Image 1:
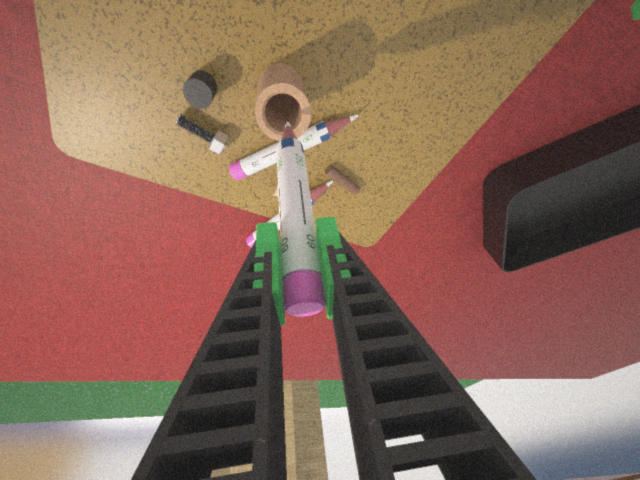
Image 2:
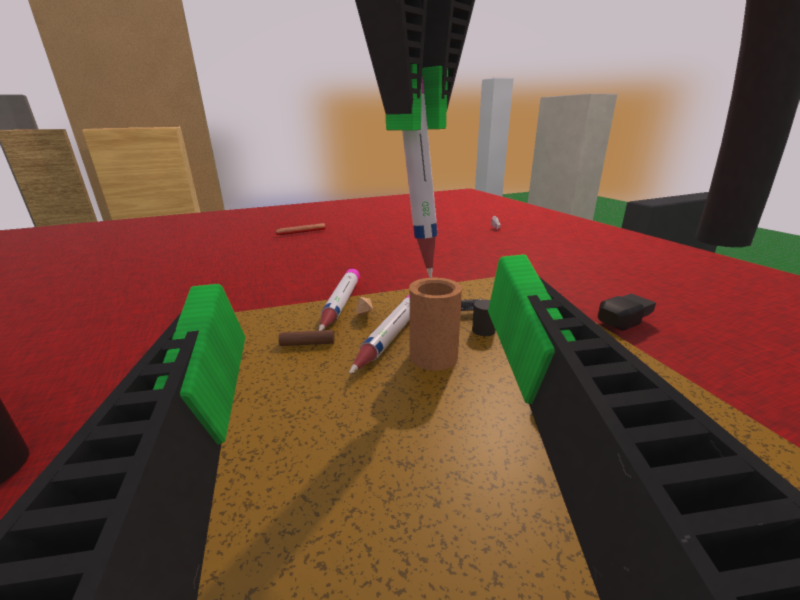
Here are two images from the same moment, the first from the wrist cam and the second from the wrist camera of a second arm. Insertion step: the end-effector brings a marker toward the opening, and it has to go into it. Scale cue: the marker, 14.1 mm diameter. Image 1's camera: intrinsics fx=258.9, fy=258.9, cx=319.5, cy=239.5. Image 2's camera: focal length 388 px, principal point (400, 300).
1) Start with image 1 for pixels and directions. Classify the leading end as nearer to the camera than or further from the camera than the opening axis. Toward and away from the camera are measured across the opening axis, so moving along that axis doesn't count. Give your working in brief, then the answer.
Image 1: leading end at (287, 122), opening at (283, 114)
Image 2: leading end at (430, 277), opening at (435, 287)
Let g be the gap along the axis, d the offset away from image 1's camera, and s the offset to the right in image 1
s ≈ 1.9 mm
In image 1 it looks 4.5 mm out along the axis: 0.32 g + 0.95 d - 0.02 s = 4.5
In image 2 it looks 5.9 mm out along the axis: 0.92 g + 0.24 d - 0.31 s = 5.9
Solving: g = 6.4 mm, d = 2.6 mm
Answer: further
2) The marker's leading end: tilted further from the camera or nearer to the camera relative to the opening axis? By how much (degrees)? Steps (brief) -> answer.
If it were straight, the marker would be seen about 20° from end-on
It's seen about 30° from end-on
Its tail end leans 30 - 20 = 10° further from the camera, so its leading end points nearer to the camera
Answer: nearer, 10 degrees
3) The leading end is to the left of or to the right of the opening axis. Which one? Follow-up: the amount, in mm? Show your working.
Leading end at (287, 122), opening at (283, 114)
Gap along the axis ≈ 6.3 mm
Pushed straight in, it lands at (287, 118)
Its miss has a component of 3.2 px to the right
Scale that way ≈ 1.69 px/mm
Offset = 3.2 / 1.69 = 1.9 mm
Answer: right, 1.9 mm
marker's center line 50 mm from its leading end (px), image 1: (293, 180)
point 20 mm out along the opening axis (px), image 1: (284, 127)
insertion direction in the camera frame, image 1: [-0.13, -0.70, 0.70]
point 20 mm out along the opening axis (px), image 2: (436, 256)
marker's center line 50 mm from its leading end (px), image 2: (421, 195)
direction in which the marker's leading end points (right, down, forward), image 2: [0.13, 0.94, 0.31]
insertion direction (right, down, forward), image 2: [0.02, 0.91, 0.42]
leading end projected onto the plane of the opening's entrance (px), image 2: (430, 287)
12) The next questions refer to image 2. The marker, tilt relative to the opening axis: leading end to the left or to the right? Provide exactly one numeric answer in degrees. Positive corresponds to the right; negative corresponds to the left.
7
